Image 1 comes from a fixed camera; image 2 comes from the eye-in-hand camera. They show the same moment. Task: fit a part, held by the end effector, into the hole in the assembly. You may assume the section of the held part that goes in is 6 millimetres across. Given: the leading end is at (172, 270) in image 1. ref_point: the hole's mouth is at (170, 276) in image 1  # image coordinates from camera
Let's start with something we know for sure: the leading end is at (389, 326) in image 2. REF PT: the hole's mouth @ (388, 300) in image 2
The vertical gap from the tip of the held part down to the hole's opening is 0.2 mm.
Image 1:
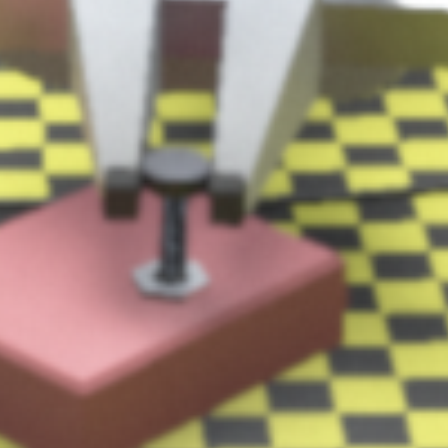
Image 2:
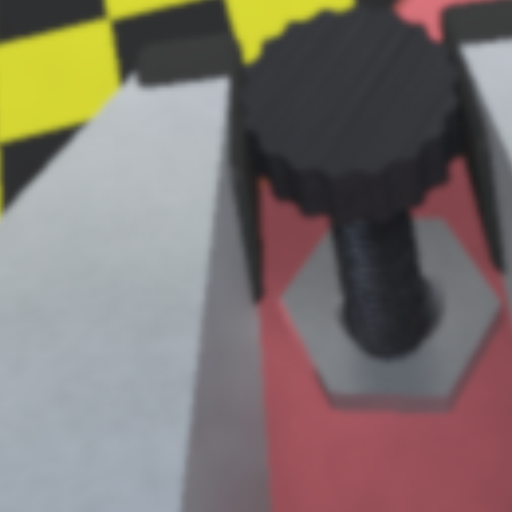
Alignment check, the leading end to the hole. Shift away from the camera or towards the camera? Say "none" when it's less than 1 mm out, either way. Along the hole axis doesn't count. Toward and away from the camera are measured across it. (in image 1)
Towards
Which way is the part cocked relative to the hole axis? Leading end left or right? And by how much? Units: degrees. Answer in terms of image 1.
Left, 0.7°
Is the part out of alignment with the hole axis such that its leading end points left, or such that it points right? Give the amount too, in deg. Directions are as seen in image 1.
Left, 0.7°
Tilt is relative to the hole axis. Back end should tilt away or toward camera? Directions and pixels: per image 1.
away
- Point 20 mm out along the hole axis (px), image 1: (172, 189)
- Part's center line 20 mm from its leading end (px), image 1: (175, 184)
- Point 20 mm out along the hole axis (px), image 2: (362, 120)
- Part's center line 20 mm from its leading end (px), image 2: (356, 137)
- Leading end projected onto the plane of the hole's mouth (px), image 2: (389, 328)
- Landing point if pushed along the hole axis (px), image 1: (172, 271)
